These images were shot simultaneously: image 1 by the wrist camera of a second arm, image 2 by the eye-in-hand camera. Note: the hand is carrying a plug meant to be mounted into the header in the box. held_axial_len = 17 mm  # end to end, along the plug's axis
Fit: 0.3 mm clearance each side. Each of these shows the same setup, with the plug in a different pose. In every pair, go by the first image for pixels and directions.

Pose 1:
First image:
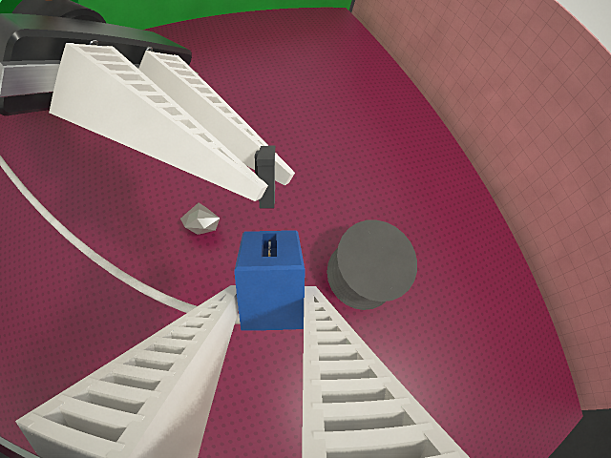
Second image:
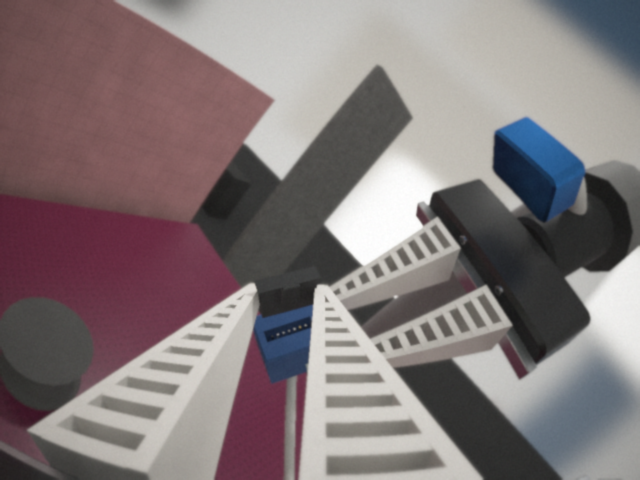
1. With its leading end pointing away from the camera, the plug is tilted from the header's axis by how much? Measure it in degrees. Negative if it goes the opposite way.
4
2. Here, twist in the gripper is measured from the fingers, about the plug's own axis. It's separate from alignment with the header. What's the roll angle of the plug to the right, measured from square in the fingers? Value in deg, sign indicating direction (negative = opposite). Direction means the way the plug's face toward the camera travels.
23
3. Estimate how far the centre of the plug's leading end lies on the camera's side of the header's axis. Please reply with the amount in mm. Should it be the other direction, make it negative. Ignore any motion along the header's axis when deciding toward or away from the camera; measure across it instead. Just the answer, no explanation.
0
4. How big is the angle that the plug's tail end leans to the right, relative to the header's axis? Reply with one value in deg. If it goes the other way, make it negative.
0
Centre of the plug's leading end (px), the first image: (267, 197)
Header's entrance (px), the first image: (269, 244)

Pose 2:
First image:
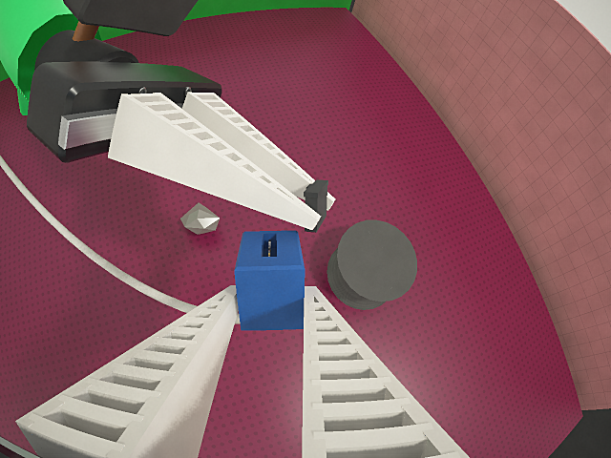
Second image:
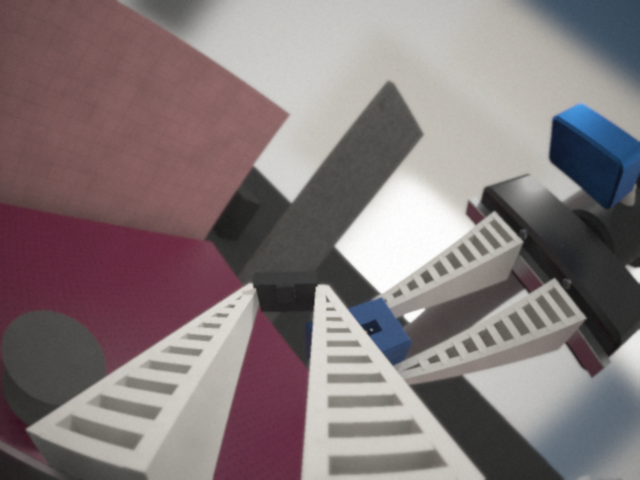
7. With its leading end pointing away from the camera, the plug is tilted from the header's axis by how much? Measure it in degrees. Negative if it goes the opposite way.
0
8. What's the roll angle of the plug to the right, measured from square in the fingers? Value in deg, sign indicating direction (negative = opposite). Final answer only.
4
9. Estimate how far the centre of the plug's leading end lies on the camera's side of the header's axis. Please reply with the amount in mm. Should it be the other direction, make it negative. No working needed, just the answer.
-19
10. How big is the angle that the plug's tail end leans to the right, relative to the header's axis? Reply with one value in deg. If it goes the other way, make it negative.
0
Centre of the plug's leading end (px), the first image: (316, 223)
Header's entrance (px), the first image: (269, 244)

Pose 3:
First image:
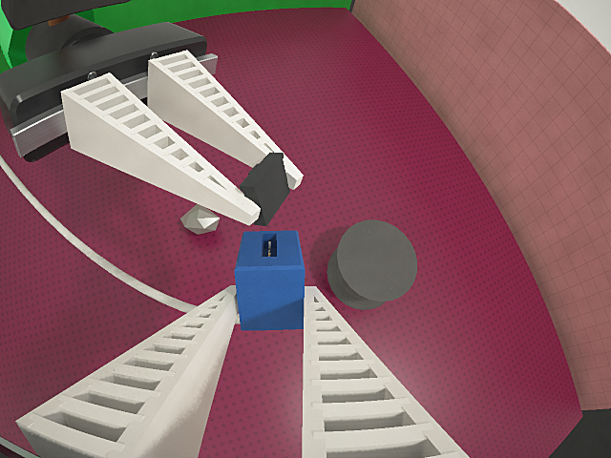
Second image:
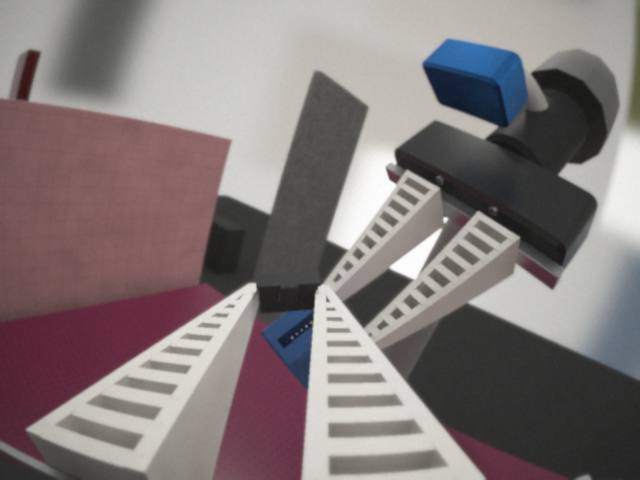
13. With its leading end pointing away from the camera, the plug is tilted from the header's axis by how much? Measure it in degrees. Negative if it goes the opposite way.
17
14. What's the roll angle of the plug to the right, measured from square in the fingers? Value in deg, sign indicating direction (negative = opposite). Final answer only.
11
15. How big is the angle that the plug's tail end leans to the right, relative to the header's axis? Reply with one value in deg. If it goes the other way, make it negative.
-12
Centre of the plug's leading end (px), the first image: (273, 208)
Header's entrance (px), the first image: (269, 244)

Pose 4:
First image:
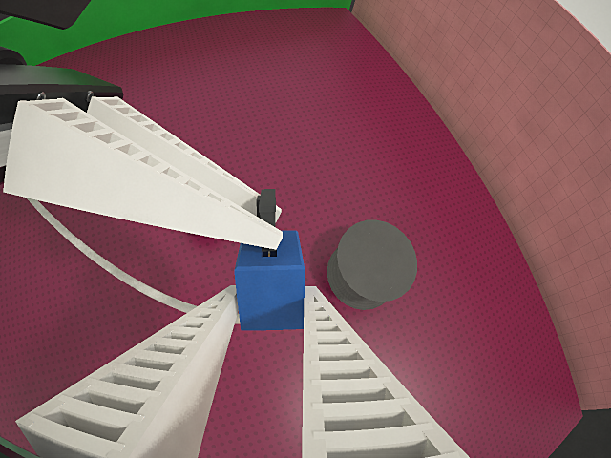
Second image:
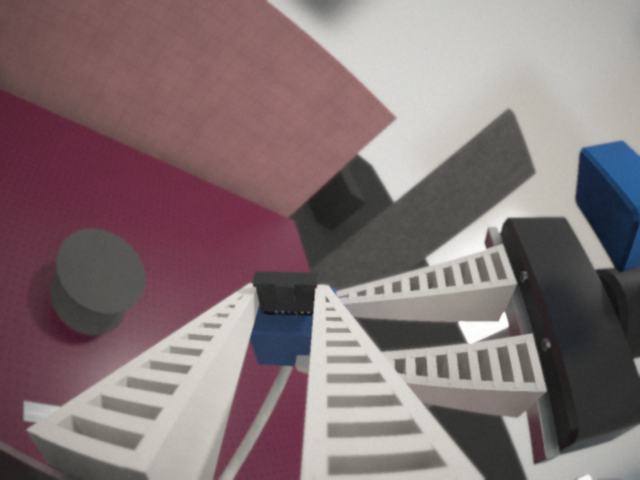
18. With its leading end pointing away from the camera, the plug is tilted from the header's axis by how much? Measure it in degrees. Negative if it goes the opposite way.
0
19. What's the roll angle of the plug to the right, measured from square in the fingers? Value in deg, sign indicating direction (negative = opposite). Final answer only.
0
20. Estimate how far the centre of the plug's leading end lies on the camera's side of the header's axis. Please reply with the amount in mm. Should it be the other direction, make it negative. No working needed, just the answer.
0
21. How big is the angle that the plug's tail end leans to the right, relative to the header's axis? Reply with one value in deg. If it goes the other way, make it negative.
0
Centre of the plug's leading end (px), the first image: (269, 239)
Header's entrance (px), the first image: (269, 244)
